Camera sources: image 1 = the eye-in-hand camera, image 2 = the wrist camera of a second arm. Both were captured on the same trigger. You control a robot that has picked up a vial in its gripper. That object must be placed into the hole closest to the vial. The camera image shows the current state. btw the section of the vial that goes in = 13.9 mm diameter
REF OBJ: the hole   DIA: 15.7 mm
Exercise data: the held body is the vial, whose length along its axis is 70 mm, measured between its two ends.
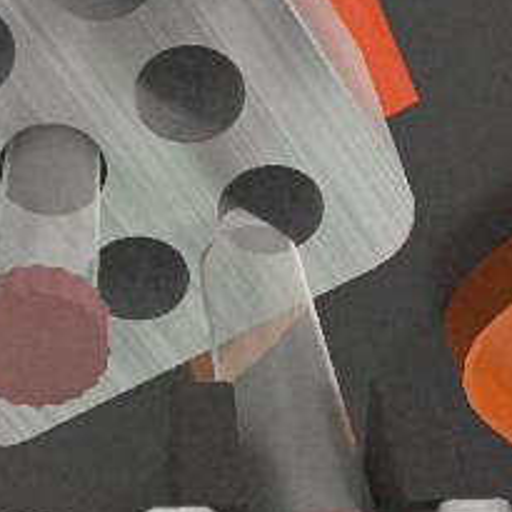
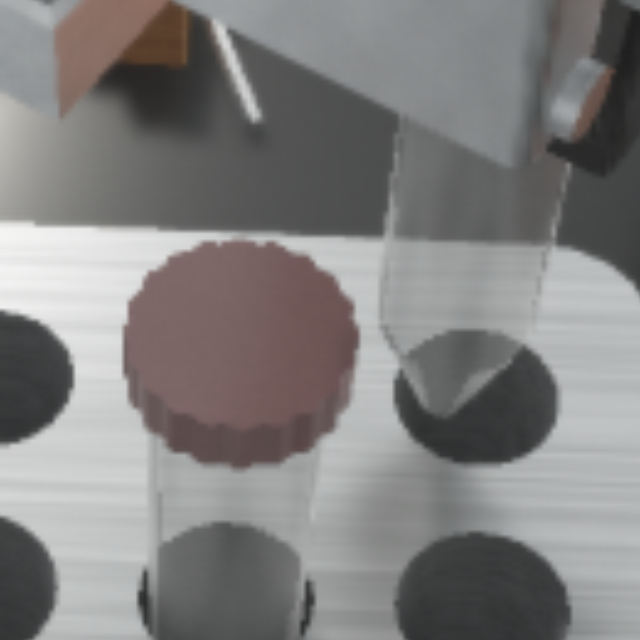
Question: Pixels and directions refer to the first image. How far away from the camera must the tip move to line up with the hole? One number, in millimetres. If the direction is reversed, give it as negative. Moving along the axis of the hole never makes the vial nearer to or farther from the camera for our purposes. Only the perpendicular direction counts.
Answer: 2.2
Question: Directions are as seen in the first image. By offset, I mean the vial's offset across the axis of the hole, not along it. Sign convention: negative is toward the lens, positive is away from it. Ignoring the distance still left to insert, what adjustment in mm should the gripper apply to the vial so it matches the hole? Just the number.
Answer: 2.2
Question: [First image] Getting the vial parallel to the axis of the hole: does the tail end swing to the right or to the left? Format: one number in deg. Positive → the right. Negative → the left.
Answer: -3.0
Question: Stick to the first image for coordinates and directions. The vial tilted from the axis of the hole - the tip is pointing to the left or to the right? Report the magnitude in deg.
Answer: left, 3.0°
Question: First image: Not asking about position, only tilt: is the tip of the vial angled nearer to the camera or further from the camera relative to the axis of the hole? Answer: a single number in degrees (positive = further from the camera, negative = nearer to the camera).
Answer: 1.8
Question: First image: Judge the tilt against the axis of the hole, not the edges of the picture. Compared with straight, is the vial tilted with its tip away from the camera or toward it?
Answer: It's tilted with its tip away from the camera.
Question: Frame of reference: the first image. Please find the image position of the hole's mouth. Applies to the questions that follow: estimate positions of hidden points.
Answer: (270, 210)
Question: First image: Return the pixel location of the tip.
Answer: (237, 218)
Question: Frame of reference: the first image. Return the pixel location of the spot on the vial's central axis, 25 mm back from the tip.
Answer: (262, 326)
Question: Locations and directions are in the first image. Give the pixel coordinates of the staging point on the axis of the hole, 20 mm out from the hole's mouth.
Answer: (285, 296)
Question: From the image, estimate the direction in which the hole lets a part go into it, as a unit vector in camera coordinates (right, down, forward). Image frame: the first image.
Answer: [-0.02, -0.46, 0.89]
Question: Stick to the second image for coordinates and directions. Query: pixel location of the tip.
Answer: (440, 402)
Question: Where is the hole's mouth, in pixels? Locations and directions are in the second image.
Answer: (476, 396)
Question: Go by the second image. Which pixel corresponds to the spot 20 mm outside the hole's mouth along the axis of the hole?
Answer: (507, 260)
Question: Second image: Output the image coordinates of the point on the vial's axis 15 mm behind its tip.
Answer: (459, 292)
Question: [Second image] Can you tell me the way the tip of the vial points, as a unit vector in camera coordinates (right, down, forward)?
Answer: [-0.01, 0.51, 0.86]
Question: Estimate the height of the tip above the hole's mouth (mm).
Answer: 4.0 mm
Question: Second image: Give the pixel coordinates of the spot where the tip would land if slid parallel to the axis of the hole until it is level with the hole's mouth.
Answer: (435, 426)
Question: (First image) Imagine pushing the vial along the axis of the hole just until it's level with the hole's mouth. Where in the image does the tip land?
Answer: (235, 202)
